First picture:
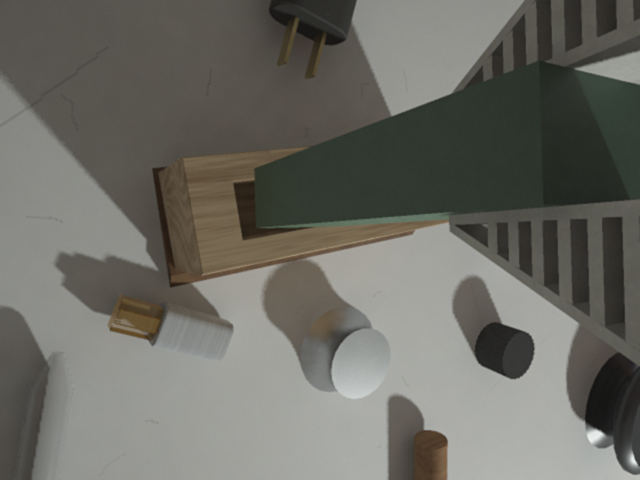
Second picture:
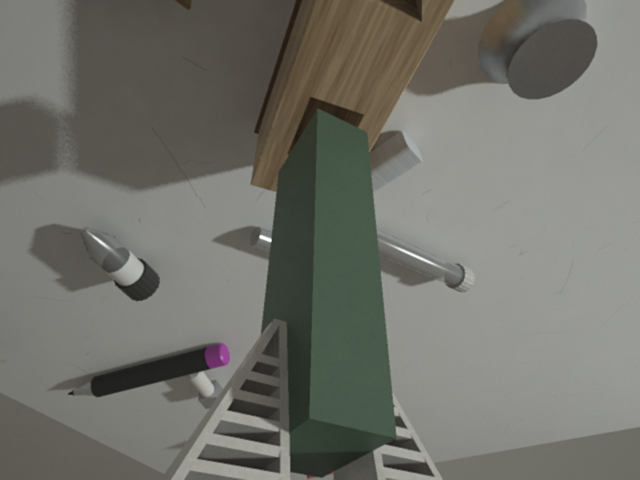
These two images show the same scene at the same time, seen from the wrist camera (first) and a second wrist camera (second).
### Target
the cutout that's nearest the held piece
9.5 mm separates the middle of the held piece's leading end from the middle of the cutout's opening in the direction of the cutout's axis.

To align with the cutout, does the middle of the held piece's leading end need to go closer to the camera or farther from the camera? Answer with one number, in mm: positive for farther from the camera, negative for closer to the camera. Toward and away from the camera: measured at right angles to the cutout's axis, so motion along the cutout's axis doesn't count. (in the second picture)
+2.1
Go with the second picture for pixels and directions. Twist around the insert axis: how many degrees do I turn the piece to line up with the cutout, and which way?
8°, counterclockwise
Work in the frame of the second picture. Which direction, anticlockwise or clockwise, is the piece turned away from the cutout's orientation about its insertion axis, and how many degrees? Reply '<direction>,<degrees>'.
clockwise,8
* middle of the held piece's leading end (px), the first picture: (297, 198)
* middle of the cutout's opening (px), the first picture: (279, 204)
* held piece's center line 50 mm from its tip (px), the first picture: (400, 179)
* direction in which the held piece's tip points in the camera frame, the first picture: [-0.49, 0.02, 0.87]
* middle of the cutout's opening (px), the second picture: (321, 140)
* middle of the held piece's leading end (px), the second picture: (321, 152)
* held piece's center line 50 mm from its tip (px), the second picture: (319, 273)
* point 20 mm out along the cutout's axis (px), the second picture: (321, 178)
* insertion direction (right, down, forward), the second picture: [0.02, -0.74, 0.67]
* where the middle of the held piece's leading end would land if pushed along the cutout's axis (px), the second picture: (321, 135)
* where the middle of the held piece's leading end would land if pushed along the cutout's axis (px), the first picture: (284, 201)
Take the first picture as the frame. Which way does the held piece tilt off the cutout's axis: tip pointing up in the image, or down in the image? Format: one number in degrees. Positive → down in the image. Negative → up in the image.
0
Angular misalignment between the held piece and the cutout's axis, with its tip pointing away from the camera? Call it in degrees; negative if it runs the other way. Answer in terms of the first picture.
0
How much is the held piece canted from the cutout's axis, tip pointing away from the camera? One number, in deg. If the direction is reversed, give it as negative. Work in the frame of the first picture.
0
